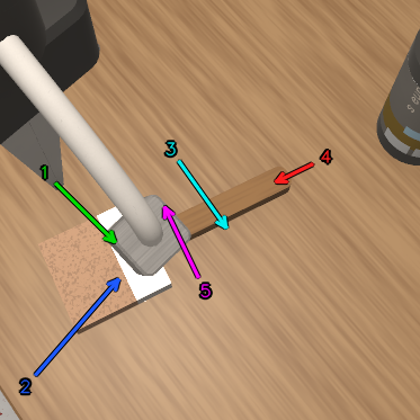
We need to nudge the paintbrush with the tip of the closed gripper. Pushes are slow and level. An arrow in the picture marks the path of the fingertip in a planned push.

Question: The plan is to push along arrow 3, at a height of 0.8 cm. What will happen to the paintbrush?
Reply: It slides, and turns clockwise by about 15° (seen from above).
